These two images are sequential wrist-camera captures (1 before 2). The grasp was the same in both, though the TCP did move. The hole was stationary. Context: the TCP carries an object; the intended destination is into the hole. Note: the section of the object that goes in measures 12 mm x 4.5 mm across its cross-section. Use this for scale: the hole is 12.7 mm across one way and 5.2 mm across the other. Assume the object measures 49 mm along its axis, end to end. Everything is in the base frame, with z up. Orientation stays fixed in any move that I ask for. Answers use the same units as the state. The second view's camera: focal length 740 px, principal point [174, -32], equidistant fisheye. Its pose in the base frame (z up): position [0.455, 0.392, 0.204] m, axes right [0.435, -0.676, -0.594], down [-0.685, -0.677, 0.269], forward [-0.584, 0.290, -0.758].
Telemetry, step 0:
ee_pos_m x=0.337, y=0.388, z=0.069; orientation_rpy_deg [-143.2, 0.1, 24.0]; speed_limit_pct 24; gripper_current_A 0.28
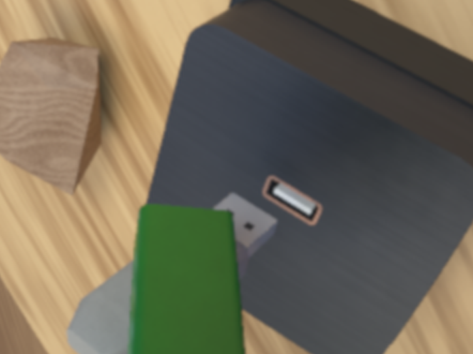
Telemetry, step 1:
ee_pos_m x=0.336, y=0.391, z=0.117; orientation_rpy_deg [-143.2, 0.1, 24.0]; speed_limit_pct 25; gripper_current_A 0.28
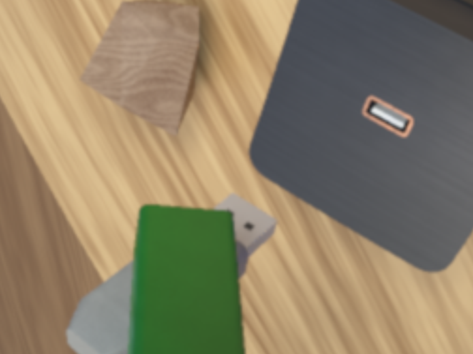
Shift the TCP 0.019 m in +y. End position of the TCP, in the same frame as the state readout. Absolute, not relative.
x=0.336, y=0.410, z=0.117
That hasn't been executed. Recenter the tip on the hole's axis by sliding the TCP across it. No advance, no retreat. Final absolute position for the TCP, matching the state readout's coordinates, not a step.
x=0.338, y=0.383, z=0.117
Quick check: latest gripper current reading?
0.28 A
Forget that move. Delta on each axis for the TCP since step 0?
x=-0.001, y=0.003, z=0.048
